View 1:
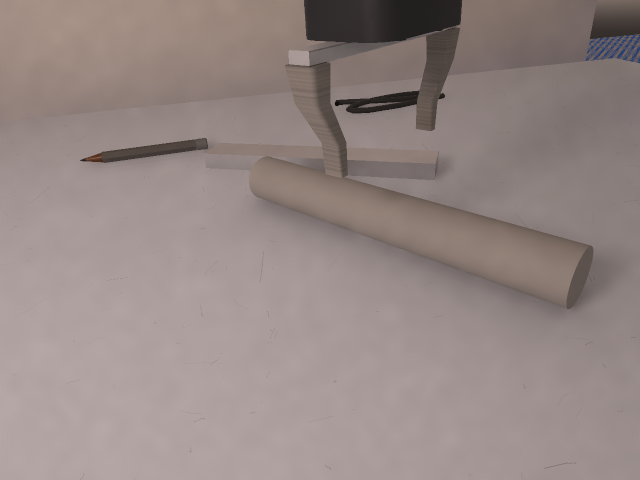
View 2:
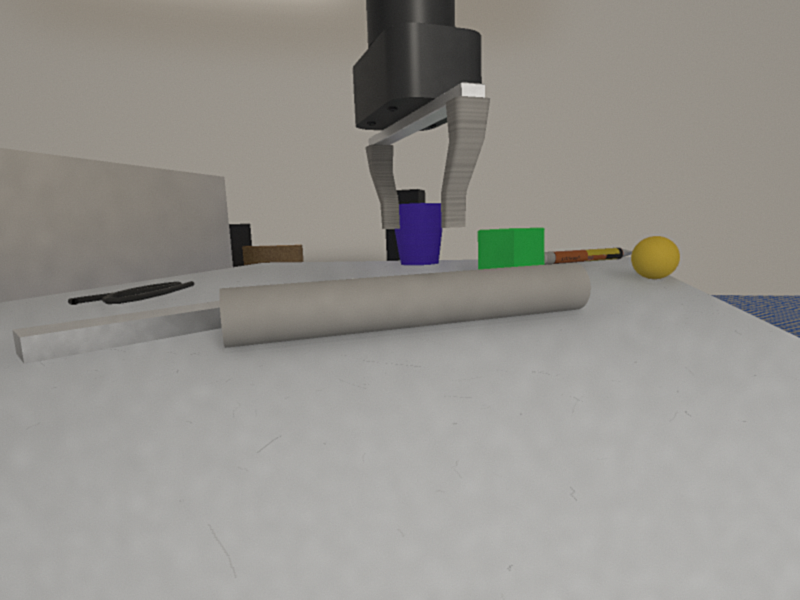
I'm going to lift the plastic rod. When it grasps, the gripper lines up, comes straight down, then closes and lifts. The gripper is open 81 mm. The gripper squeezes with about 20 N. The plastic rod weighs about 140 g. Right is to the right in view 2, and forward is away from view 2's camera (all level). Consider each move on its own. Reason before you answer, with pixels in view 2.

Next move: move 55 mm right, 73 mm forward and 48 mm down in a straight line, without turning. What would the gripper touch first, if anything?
Path of the gripper's tip: [417, 228] to [491, 290]
Height above the table: 56 mm to 9 mm
After 64 mm, a finger hits the plastic rod at [507, 275].
Answer: The plastic rod

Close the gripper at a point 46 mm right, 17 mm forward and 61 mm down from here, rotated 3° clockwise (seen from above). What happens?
Open fingertips: [464, 315] and [532, 339]
Their height above the table: -5 mm
Way in: a finger hits the table at [454, 308].
Answer: A finger hits the table on the way in.

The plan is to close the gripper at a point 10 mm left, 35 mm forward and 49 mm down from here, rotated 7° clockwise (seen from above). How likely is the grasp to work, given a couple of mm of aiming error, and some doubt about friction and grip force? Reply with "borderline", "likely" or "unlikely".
Open fingertips: [389, 296] and [420, 315]
Their height above the table: 7 mm
Way in: a finger hits the plastic rod at [412, 277].
Answer: unlikely
